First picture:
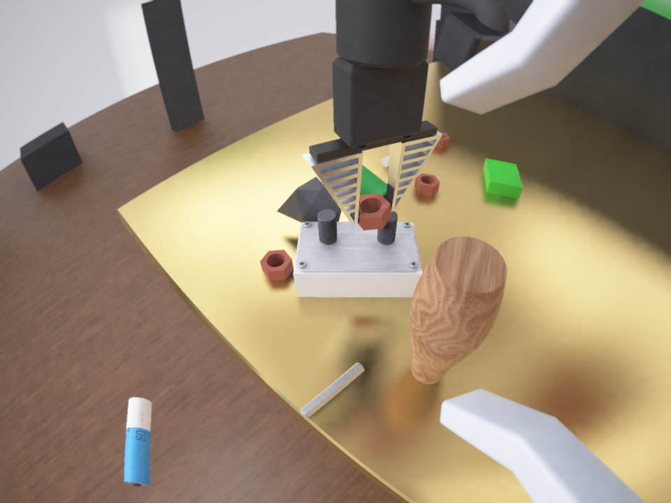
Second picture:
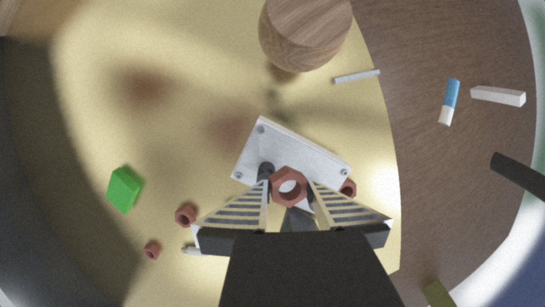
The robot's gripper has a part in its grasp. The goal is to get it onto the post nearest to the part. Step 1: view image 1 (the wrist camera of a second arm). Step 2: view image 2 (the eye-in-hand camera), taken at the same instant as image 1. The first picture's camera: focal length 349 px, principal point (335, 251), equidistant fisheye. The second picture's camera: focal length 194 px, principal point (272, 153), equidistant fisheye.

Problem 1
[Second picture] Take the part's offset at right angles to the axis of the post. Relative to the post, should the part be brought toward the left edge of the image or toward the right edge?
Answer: It should be brought toward the left edge.

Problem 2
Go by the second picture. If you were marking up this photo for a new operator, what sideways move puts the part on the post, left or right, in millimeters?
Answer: Left, 15.5 mm

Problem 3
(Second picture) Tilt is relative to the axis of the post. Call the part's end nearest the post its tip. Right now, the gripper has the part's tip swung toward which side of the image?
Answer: Left

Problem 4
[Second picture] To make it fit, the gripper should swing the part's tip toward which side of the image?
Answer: Right
